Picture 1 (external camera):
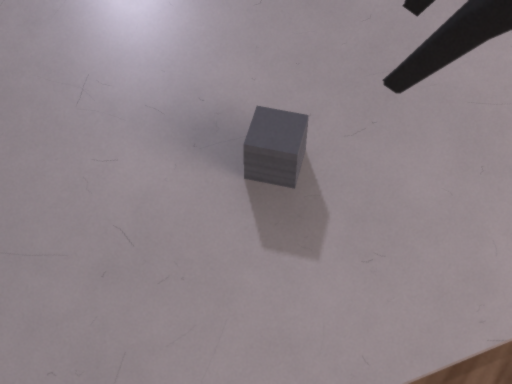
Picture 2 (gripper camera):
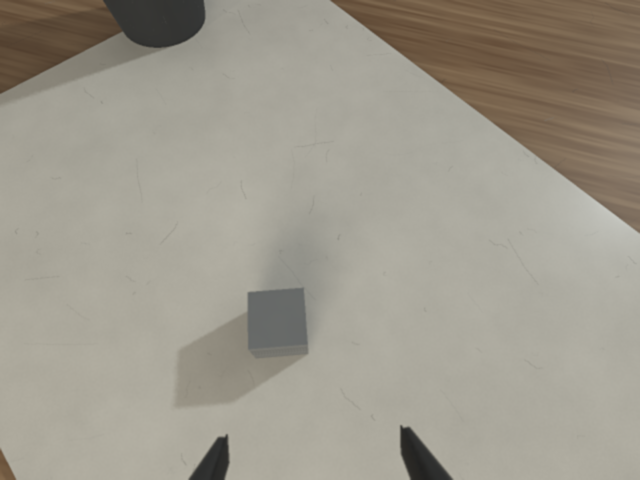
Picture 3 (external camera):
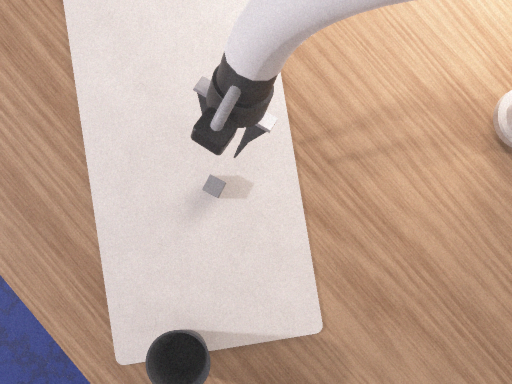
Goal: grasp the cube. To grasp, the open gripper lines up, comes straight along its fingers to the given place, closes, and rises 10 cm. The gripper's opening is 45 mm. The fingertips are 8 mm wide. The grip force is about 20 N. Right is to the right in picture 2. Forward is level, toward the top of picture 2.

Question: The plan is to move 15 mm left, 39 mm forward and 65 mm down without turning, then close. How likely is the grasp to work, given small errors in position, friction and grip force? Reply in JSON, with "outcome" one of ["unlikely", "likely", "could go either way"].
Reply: {"outcome": "likely"}

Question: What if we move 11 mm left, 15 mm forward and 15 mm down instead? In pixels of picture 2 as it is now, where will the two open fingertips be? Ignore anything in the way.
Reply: (207, 390) and (352, 383)

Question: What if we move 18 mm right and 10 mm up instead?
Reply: (297, 450) and (482, 440)

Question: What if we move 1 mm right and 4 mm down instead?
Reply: (235, 447) and (400, 438)

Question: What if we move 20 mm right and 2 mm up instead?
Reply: (306, 448) and (479, 439)

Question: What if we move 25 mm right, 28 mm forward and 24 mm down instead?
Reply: (323, 353) and (452, 347)

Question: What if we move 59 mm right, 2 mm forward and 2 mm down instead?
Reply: (450, 441) and (613, 432)

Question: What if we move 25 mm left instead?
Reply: (133, 449) and (306, 439)

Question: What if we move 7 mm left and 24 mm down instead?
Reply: (220, 444) and (363, 436)
